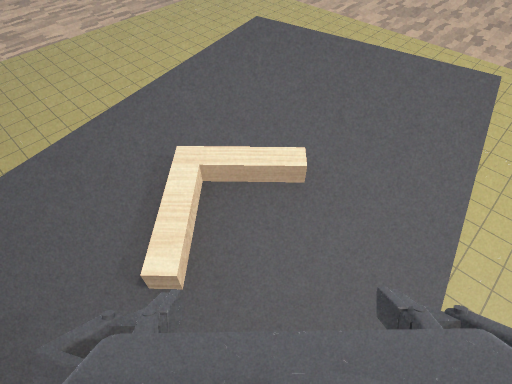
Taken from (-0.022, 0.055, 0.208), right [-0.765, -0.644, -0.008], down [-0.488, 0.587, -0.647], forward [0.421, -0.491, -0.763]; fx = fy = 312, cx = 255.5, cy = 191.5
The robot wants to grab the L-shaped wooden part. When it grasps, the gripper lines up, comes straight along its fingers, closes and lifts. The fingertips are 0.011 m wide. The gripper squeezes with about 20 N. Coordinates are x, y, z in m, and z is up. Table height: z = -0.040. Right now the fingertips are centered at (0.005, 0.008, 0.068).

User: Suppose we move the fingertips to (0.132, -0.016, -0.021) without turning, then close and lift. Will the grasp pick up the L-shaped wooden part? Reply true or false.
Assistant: true

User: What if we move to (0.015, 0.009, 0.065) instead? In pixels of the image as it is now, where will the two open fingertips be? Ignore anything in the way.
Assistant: (168, 294) and (354, 291)

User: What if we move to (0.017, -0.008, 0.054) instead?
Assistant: (194, 275) and (361, 273)
